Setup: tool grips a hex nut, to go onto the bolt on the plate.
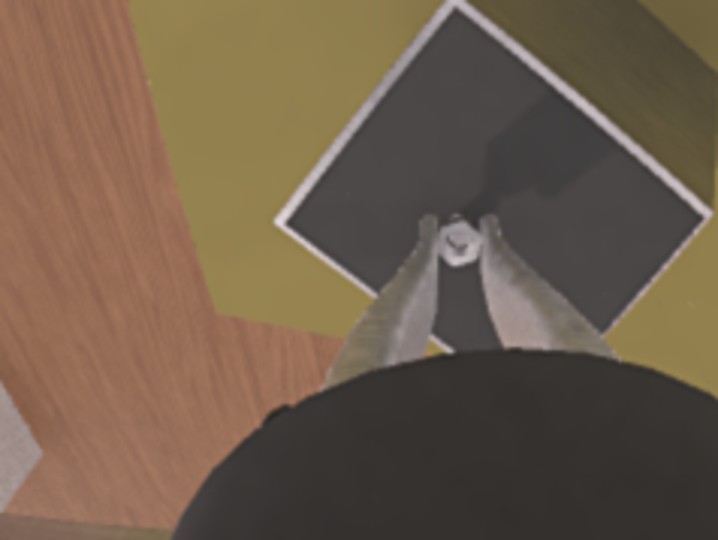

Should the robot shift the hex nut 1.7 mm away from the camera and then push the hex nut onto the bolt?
Not yet. Swing the hex nut's tail end 3.3 degrees right, pivoting on its leading end. Then make that move, and guide it straight on.
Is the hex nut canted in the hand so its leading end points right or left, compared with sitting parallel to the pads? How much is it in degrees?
Can't tell exactly from this view: probably between 14.0 degrees left and 19.0 degrees right. I'd look again from closer, or from another side.
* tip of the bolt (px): (461, 234)
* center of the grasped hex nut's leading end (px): (459, 236)
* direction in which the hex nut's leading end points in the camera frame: [0.05, -0.32, 0.95]
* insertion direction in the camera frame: [0.00, -0.28, 0.96]
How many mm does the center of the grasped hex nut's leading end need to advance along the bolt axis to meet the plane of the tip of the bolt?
Hard to tell from this far: about 0 to 17 mm. A closer look would help.
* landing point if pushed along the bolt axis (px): (458, 228)
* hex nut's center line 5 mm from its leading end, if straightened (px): (460, 242)
